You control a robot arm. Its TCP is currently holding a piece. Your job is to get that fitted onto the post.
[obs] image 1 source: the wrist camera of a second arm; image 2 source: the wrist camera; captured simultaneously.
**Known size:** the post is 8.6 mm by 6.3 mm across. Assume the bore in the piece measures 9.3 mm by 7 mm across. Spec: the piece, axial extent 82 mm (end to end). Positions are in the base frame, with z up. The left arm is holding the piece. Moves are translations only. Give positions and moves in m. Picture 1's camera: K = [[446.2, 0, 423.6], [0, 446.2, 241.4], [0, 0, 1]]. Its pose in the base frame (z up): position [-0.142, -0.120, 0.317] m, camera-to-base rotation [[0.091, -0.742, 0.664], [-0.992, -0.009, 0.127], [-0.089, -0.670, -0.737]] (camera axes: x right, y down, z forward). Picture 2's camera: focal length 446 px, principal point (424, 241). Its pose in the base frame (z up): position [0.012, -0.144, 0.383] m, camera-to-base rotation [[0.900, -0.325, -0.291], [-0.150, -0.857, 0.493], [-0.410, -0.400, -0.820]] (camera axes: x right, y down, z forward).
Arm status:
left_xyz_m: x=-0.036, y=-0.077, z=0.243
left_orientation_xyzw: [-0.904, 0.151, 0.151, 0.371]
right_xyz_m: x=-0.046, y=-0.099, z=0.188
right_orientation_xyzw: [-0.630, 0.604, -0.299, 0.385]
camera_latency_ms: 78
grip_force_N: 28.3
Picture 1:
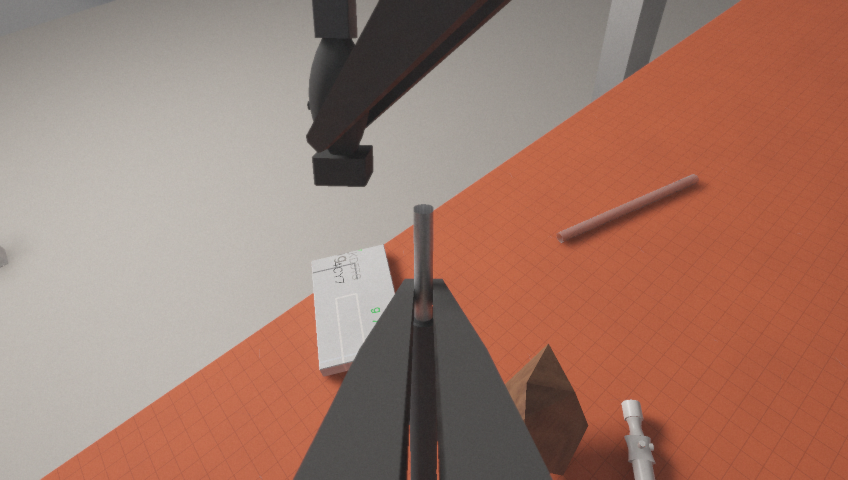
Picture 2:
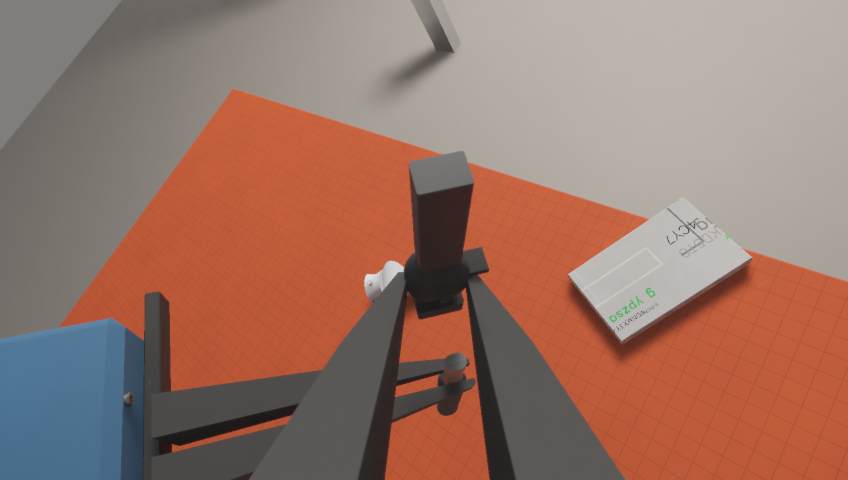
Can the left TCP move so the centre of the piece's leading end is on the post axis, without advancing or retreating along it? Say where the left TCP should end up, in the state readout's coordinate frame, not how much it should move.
x=-0.033, y=-0.100, z=0.241
